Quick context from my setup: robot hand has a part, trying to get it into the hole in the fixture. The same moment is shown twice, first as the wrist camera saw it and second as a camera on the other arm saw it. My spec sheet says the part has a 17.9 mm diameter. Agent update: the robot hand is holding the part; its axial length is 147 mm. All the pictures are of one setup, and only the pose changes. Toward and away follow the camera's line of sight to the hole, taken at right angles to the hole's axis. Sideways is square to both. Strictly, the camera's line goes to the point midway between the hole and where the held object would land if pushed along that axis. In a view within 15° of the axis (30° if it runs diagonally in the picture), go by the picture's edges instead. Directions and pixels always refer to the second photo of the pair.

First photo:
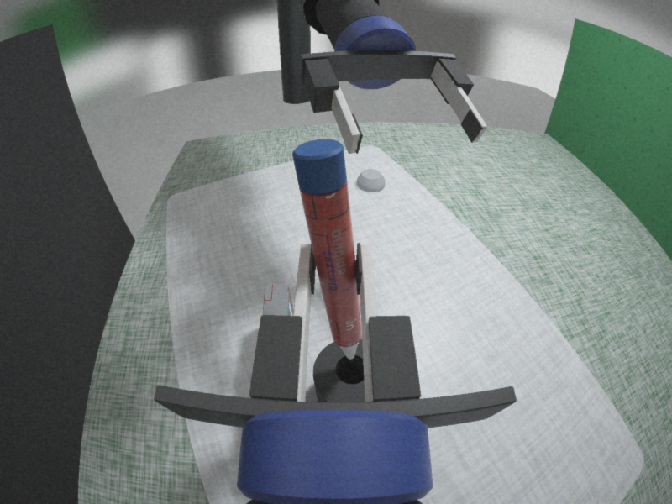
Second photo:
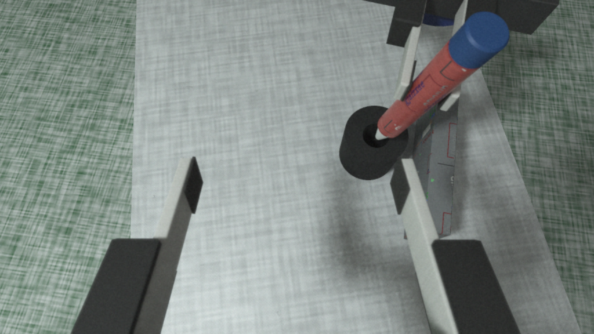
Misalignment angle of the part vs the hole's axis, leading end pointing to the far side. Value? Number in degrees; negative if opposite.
+4
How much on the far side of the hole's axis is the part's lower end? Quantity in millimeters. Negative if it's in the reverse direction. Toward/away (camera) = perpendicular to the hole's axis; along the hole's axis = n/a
-4.7

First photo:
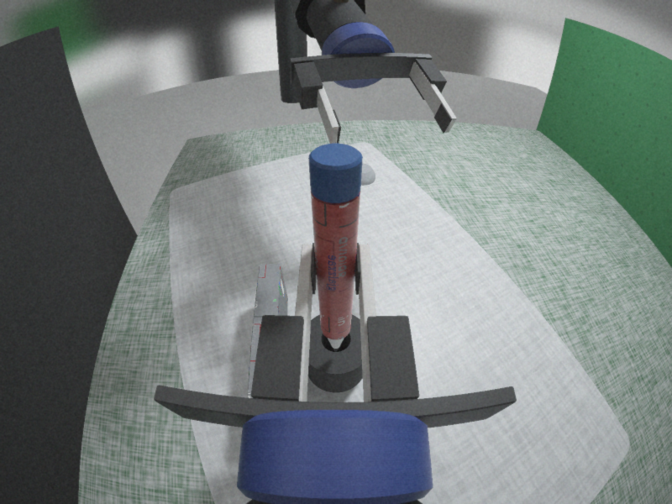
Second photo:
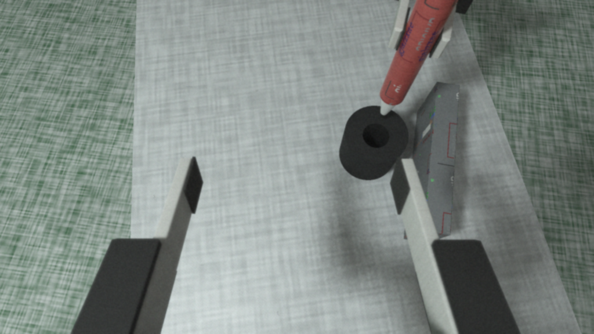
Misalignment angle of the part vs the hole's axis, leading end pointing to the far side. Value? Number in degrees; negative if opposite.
0
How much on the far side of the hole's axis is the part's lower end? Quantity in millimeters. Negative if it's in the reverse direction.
+13.1

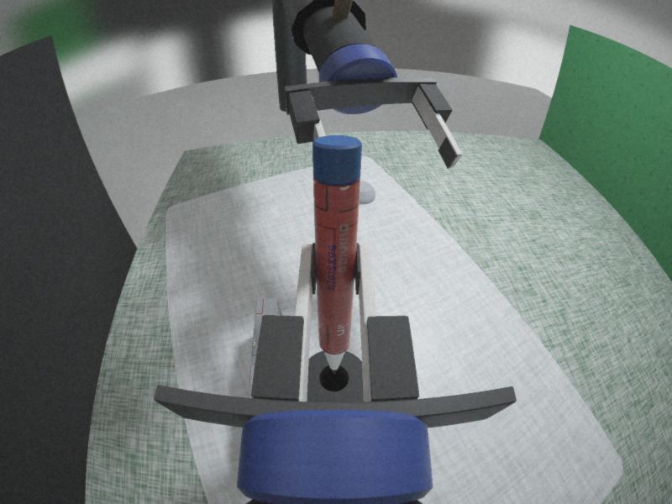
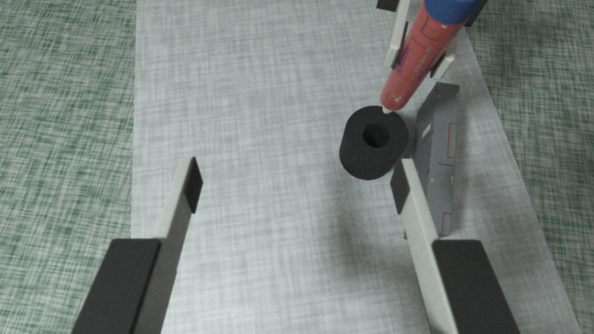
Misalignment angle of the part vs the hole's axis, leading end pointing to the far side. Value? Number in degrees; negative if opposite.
+11
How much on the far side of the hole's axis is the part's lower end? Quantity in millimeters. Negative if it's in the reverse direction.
+6.0
